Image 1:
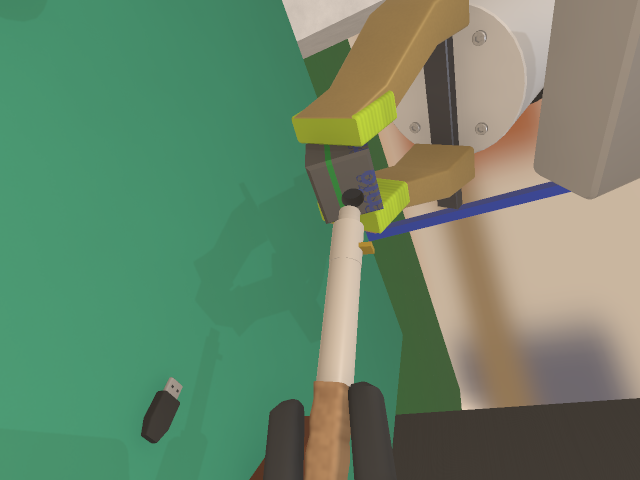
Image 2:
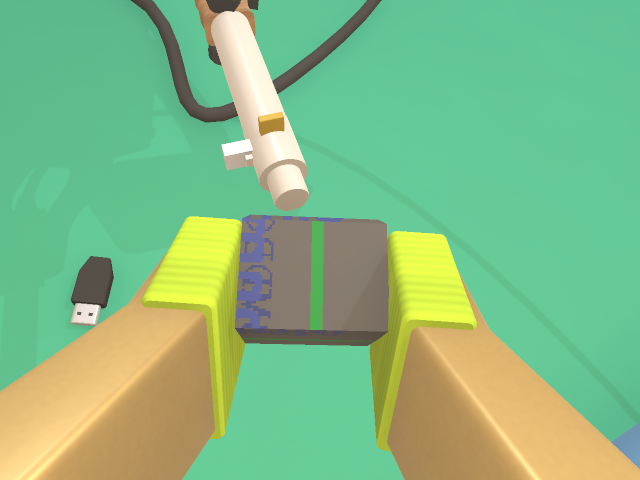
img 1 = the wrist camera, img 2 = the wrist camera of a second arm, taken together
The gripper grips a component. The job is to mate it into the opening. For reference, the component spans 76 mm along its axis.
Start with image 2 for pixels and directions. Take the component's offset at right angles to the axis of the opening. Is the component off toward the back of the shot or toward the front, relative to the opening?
Toward the back
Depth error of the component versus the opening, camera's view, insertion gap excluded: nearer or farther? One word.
farther
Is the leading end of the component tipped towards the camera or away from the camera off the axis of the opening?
Towards
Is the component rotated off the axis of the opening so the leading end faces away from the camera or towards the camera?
Towards
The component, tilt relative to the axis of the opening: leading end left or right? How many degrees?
18° right
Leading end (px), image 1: (349,211)
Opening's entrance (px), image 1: (352,198)
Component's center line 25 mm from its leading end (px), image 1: (342,295)
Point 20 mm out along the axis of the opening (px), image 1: (360,241)
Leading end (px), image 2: (292,200)
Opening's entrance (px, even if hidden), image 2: (292,232)
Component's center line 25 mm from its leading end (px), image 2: (255,96)
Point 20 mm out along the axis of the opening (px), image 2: (296,119)
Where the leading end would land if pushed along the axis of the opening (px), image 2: (291,235)
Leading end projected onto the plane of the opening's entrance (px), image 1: (348,200)
